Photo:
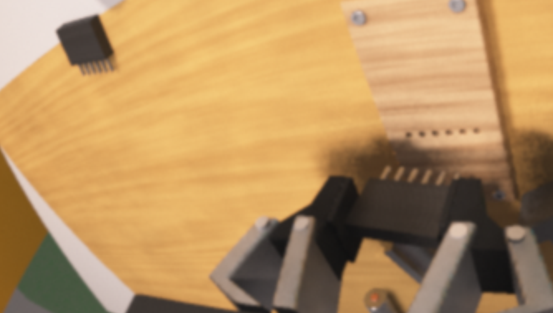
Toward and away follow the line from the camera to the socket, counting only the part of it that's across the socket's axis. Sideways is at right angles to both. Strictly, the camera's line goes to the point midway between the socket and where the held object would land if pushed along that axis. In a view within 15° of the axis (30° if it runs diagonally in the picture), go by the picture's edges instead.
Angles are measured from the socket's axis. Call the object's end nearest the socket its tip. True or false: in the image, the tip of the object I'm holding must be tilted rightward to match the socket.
False

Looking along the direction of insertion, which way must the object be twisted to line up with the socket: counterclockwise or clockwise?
counterclockwise

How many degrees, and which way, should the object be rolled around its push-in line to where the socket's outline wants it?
3.7° counterclockwise.

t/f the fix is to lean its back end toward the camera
true

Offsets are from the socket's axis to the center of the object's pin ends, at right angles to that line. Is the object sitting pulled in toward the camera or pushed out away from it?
Pushed out away from the camera, 3.5 mm.

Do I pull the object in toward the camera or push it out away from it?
Pull it in toward the camera, 3.5 mm.

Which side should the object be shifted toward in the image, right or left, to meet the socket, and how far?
Right, 1.9 mm
